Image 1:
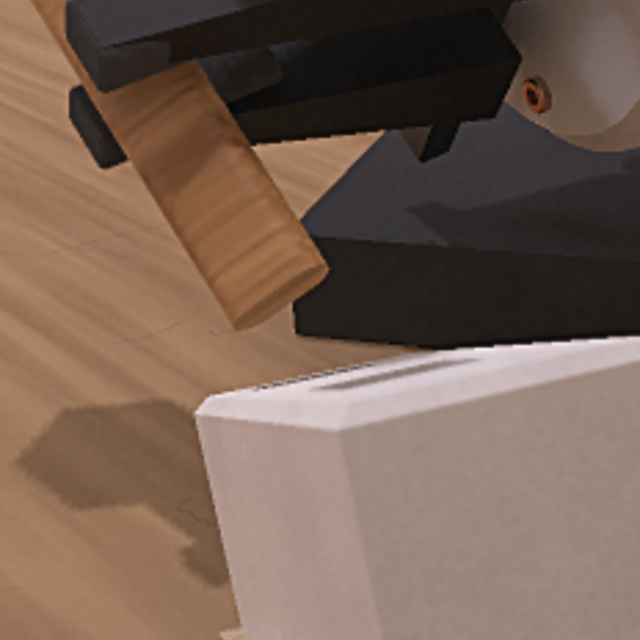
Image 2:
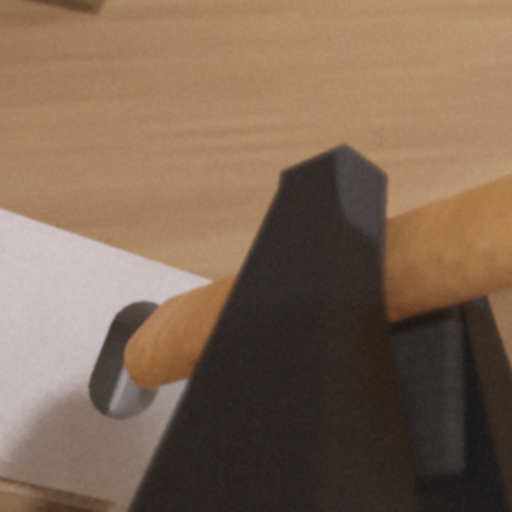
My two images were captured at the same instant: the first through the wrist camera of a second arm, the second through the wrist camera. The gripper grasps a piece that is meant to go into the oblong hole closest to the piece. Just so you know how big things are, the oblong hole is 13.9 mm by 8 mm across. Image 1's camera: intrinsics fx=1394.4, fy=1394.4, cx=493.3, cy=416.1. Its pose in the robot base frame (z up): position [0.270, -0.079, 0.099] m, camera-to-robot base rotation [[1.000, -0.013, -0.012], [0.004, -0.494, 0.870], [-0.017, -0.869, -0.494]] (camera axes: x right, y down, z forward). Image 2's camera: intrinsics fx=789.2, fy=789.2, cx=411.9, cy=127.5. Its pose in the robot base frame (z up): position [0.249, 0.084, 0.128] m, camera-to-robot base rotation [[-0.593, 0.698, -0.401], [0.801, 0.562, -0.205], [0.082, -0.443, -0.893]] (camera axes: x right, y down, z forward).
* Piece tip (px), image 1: (281, 298)
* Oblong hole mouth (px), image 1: (315, 376)
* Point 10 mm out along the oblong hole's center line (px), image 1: (296, 284)
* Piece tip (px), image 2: (164, 340)
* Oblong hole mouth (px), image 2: (134, 358)
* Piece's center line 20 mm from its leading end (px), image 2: (297, 297)
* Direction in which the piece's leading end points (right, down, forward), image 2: [-0.81, 0.34, 0.48]
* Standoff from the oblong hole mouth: 9 mm
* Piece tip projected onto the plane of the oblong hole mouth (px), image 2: (146, 347)
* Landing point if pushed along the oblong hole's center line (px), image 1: (298, 379)
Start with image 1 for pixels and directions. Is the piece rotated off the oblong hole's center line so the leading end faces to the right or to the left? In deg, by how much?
19° right
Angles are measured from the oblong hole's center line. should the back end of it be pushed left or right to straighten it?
right
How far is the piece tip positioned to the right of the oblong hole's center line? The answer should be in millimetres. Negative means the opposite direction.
-2
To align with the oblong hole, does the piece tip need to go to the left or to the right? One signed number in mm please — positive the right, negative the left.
2
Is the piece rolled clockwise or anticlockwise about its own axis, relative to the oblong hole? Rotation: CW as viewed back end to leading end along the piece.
Clockwise
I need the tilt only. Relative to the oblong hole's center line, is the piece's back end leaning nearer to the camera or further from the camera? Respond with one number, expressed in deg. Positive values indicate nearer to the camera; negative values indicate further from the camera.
-19
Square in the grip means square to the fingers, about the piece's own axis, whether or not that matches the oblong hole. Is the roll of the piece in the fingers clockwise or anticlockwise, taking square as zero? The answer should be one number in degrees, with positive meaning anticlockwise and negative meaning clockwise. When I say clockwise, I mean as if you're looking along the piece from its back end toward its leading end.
-30
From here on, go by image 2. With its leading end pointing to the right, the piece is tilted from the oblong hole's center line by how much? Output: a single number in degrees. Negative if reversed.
-25
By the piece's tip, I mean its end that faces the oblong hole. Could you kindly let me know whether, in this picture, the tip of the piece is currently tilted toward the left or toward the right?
The tip is tilted toward the left.
